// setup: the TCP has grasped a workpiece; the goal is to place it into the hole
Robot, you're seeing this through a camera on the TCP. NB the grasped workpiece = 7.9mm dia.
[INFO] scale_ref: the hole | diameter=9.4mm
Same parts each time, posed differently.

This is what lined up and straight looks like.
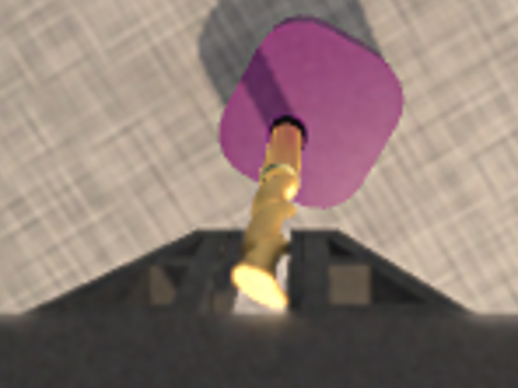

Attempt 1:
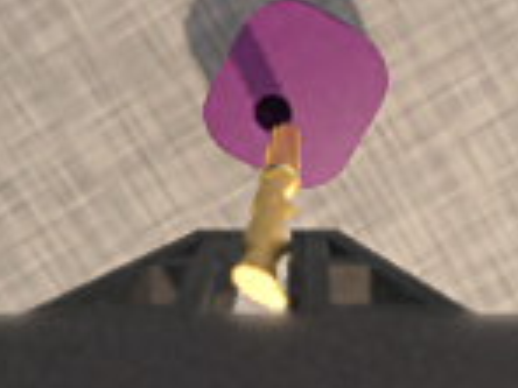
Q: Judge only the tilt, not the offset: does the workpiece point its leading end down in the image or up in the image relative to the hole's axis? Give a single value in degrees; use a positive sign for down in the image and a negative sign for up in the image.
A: 0
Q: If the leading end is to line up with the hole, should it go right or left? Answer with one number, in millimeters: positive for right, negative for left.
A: -3.8
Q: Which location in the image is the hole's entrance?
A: [272, 113]

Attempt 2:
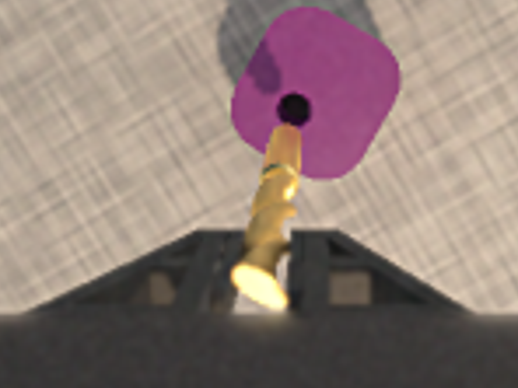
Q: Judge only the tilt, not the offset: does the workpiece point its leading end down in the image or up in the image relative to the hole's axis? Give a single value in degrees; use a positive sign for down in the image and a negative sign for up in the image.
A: -4
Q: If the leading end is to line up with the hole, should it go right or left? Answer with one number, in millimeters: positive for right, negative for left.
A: 0.1
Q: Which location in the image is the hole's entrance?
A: [293, 110]

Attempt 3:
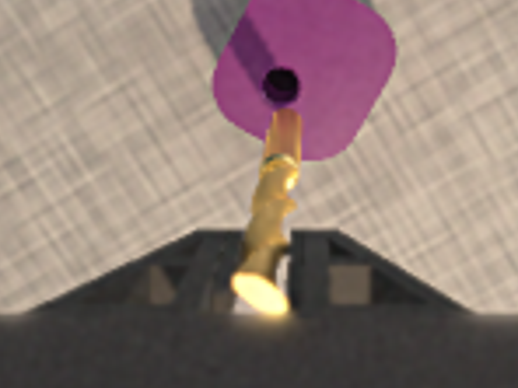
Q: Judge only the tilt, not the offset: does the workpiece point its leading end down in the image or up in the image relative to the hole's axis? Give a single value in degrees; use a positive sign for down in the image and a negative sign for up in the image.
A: -3
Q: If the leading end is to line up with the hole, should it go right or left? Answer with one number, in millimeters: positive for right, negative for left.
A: -1.8
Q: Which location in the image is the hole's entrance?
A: [280, 86]

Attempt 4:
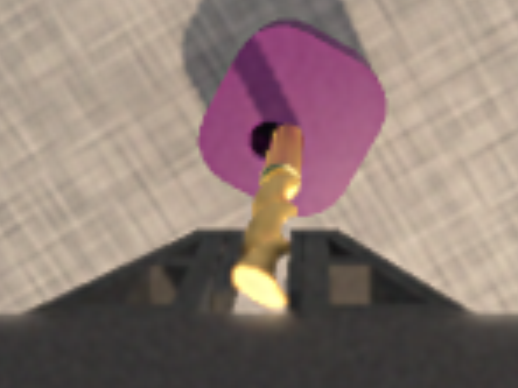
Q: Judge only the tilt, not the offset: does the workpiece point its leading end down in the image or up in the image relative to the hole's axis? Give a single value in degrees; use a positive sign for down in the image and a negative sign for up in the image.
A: 0
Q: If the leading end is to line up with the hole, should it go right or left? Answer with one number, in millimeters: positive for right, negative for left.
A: -5.1
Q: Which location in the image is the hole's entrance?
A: [268, 140]

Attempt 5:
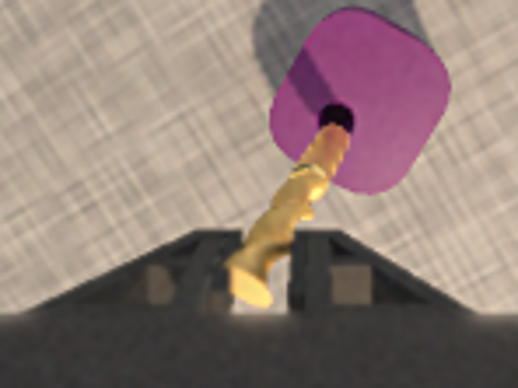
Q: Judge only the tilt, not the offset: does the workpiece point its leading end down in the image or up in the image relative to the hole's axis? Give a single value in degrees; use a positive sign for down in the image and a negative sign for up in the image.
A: 0
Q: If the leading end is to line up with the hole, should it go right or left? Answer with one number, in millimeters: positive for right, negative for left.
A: 0.0
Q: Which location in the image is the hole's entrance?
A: [335, 121]

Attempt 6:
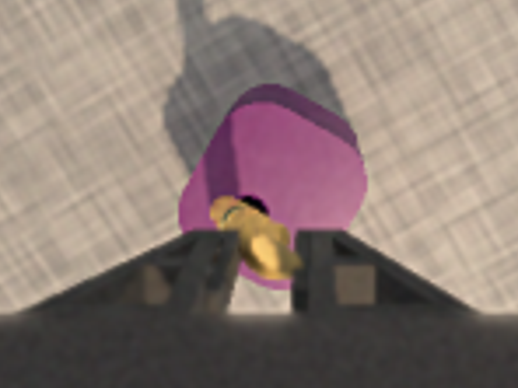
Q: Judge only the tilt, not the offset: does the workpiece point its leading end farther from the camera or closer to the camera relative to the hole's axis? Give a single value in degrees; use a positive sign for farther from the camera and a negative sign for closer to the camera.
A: 15
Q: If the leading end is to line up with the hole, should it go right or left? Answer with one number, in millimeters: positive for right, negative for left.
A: 5.3
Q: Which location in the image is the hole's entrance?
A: [248, 215]
